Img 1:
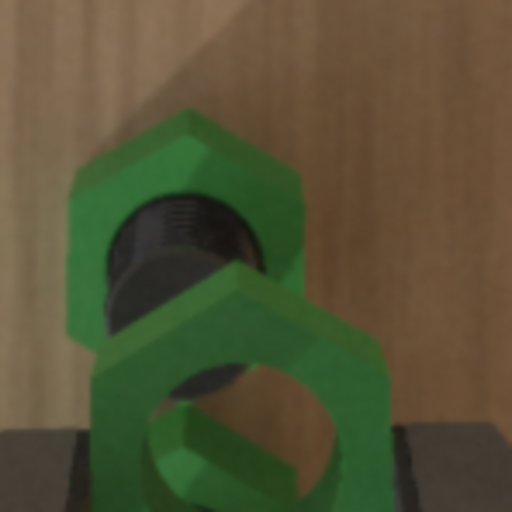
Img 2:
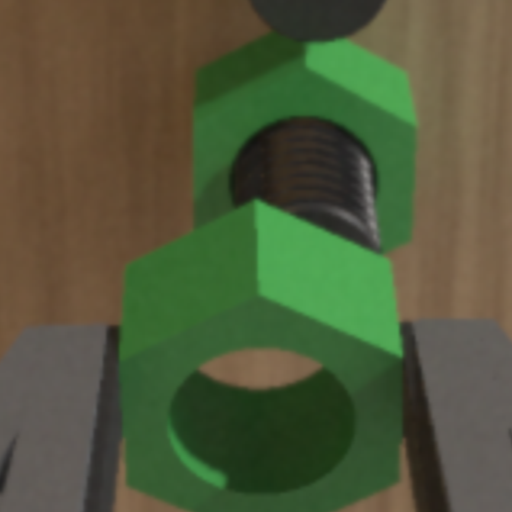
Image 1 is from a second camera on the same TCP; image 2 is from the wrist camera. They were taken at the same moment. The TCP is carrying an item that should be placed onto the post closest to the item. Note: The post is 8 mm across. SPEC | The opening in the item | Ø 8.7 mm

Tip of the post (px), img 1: (181, 326)
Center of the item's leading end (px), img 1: (240, 423)
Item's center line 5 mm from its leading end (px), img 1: (241, 454)
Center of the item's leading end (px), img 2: (258, 319)
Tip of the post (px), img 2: (310, 270)
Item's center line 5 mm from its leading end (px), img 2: (261, 394)
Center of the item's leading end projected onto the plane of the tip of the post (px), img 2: (256, 237)
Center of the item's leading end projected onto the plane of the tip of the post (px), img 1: (239, 366)
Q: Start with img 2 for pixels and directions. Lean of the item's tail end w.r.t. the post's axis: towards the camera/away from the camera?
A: Away
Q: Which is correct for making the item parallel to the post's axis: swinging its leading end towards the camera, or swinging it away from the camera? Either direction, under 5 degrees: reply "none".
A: Away
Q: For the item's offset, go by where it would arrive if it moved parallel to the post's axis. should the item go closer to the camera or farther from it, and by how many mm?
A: farther from the camera, 2 mm
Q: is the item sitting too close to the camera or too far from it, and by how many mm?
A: too close to the camera, 2 mm
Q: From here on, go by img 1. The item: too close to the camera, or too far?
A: Too far
